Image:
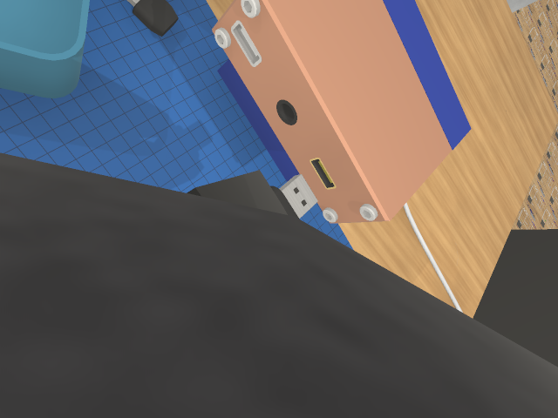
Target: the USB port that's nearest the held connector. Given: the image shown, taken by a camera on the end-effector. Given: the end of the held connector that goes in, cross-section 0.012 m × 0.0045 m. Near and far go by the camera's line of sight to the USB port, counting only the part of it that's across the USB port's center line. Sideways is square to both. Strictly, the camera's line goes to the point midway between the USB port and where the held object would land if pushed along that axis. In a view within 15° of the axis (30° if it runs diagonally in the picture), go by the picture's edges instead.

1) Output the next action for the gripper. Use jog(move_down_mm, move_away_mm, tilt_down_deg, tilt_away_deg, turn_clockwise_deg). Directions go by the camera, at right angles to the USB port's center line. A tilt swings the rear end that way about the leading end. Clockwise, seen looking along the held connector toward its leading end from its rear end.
jog(0.0, 0.1, 0, 0, 0)
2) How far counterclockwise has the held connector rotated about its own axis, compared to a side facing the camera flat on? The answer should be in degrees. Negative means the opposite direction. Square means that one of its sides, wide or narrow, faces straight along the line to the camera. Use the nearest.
-18
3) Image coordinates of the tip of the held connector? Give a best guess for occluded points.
[306, 188]
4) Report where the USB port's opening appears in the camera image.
[322, 173]
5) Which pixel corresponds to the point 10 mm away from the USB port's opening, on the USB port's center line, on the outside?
[305, 188]
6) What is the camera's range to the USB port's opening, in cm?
13.6 cm
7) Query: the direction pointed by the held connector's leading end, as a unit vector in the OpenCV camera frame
[0.67, -0.59, 0.46]
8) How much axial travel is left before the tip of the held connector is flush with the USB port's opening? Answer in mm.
9.7 mm
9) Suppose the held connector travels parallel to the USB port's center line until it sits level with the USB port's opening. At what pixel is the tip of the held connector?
[323, 173]
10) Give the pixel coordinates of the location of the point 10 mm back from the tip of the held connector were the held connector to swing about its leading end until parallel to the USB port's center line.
[288, 204]
